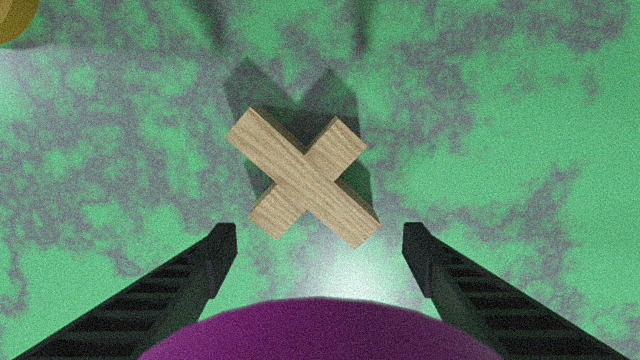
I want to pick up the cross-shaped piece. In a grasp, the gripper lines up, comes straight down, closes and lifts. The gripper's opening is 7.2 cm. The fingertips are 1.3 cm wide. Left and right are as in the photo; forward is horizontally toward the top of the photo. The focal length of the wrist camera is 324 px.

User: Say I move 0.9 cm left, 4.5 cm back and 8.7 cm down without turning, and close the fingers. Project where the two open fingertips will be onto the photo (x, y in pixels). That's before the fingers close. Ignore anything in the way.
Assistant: [257, 243] and [356, 243]

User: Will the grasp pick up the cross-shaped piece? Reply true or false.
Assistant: false

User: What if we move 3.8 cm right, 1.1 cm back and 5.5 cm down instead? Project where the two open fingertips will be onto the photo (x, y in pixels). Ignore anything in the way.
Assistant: [322, 216] and [441, 215]

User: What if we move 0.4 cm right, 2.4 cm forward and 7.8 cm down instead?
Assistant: [269, 152] and [380, 152]

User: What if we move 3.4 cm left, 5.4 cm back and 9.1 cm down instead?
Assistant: [226, 252] and [322, 252]

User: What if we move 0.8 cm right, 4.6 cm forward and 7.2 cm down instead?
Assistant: [273, 118] and [390, 118]
